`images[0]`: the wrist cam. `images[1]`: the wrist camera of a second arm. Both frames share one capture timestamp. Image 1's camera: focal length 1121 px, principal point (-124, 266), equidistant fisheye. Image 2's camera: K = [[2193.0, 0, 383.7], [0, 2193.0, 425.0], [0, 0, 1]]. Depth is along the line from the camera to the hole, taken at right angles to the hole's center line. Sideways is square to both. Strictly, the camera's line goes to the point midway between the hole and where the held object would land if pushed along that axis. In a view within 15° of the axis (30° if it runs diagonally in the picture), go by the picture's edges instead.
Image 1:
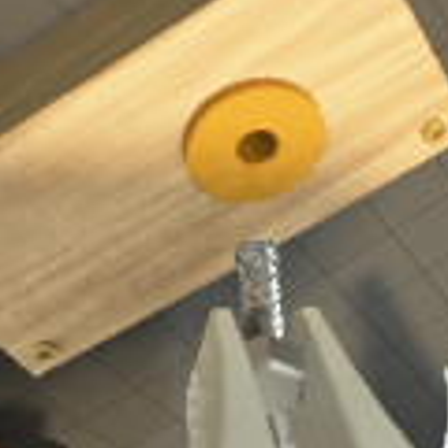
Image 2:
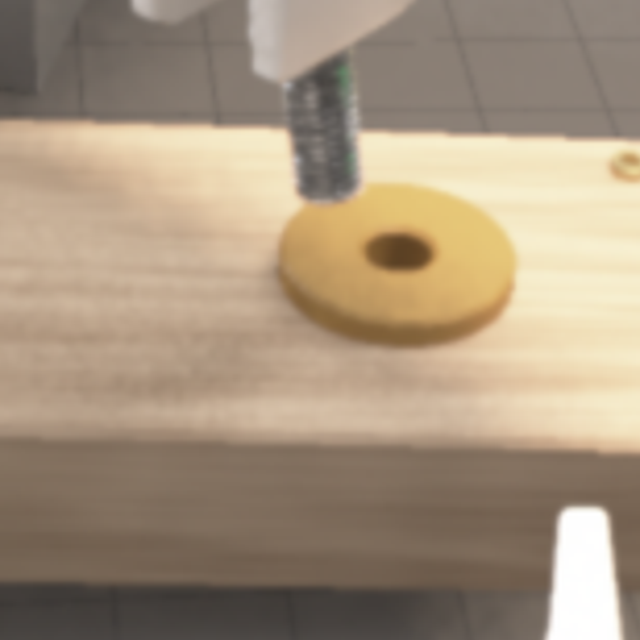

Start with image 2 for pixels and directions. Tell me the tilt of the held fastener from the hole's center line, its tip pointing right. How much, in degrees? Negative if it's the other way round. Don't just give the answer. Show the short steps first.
Tip at (329, 189)
10 mm back along its center line: (318, 78)
If it were straight, that would be at (336, 85)
The difference has a component of 19.4 px left
At about 12.64 px/mm, that's 19.4 / 12.64 = 1.5 mm
Its back end leans asin(1.5 / 10) = 9° that way, so its tip points right
Answer: 9
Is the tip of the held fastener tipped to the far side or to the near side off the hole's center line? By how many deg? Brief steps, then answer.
Tip at (329, 189)
10 mm back along its center line: (318, 78)
If it were straight, that would be at (336, 85)
The difference has a component of 6.6 px to the far side
At about 6.81 px/mm, that's 6.6 / 6.81 = 1.0 mm
Its back end leans asin(1.0 / 10) = 6° that way, so its tip points to the near side
Answer: near side, 6°
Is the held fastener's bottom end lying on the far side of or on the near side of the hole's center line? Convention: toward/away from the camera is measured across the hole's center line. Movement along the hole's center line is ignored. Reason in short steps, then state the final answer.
Image 2: tip at (329, 189), hole at (398, 248)
Image 1: tip at (256, 251), hole at (257, 149)
Let g be the gap along the axis, d the offset away from image 2's camera, and s the offset to the right in image 2
s ≈ -6.3 mm
In image 2 it looks 4.2 mm out along the axis: 0.81 g + 0.59 d + 0.01 s = 4.2
In image 1 it looks 13.0 mm out along the axis: 0.66 g - 0.75 d - 0.07 s = 13.0
Solving: g = 10.6 mm, d = -7.4 mm
Answer: near side
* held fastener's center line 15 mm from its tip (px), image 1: (262, 328)
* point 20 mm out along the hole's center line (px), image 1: (296, 245)
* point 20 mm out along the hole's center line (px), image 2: (418, 51)
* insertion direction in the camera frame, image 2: [-0.08, 0.75, 0.65]
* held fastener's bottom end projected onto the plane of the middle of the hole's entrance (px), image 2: (321, 292)
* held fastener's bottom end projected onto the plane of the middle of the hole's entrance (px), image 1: (238, 201)
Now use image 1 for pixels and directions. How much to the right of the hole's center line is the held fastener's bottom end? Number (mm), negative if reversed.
-5.4
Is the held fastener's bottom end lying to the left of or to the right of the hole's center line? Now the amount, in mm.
left, 5.4 mm
